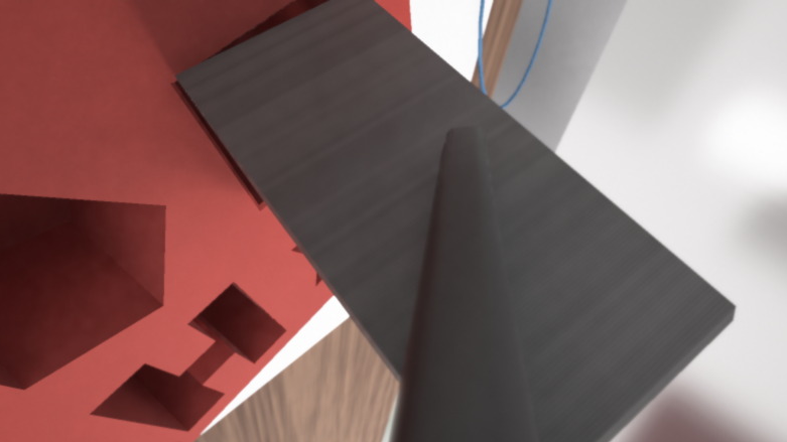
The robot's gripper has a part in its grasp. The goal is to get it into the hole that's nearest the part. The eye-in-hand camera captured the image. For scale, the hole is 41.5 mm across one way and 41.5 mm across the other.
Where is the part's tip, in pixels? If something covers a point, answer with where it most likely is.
[302, 105]
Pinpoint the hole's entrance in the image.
[292, 105]
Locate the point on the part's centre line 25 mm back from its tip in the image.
[360, 169]
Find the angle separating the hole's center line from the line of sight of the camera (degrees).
48
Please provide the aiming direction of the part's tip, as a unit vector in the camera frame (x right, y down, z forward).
[-0.63, -0.70, 0.35]
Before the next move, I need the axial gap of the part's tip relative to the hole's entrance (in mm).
5.2
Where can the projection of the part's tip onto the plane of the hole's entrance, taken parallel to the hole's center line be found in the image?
[287, 95]
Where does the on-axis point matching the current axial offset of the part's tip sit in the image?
[307, 115]
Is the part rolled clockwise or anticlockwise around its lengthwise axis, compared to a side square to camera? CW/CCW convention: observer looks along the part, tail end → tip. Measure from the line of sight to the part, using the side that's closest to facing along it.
clockwise
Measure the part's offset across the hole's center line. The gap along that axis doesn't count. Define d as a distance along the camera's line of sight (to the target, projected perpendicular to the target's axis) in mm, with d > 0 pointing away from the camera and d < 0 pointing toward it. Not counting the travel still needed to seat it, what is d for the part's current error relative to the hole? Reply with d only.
-3.0
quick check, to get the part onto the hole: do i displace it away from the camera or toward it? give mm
away from the camera, 3.0 mm
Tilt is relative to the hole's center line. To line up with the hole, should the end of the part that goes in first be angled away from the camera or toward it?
toward
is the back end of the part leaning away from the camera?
no
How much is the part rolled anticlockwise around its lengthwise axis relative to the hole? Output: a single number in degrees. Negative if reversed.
1
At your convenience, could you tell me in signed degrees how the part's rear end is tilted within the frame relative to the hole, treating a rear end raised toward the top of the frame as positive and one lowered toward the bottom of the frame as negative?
-11°
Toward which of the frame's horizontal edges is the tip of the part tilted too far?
Toward the top edge
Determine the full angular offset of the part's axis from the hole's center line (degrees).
14
